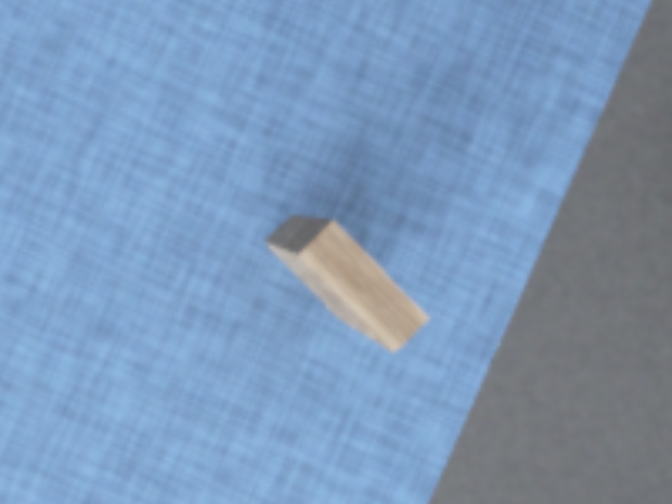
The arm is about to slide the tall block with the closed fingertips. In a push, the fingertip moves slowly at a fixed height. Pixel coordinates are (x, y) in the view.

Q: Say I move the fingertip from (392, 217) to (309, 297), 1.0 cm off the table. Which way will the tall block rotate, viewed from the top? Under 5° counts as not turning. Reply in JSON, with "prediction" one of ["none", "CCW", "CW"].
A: {"prediction": "CW"}
